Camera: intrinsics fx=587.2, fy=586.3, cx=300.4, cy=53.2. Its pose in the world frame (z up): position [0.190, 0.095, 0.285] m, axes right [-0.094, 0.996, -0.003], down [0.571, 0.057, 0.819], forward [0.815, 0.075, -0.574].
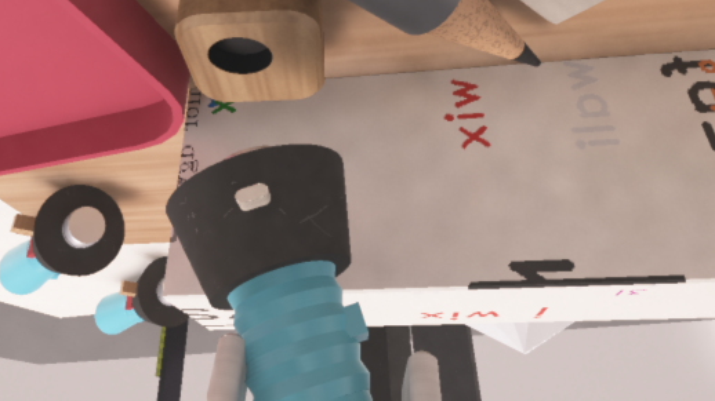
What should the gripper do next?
Tilt the gripped part's tail end 17° to the left, pivoting on its leading end. Shift the gripped part 3.5 mm to the left and 2.9 mm further from the camera. Then slide it straight in.

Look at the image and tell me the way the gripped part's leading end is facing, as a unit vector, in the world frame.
[0.03, -0.29, -0.96]

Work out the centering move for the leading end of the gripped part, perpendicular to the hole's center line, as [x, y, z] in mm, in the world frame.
[2.8, -3.5, 0.0]

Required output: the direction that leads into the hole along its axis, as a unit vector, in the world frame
[0.00, 0.00, -1.00]

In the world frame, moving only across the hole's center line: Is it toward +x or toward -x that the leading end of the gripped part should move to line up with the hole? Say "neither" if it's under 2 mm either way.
+x

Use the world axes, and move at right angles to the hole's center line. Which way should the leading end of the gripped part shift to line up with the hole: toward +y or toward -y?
-y
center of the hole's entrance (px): (240, 56)
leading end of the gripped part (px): (250, 163)
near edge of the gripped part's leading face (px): (251, 147)
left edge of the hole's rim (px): (207, 54)
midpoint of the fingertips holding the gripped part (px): (325, 362)
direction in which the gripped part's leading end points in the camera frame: [-0.28, -0.78, 0.55]
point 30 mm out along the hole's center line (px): (230, 186)
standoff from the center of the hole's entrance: 26.4 mm
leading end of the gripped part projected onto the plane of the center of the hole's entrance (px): (256, 50)
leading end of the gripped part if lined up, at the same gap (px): (231, 168)
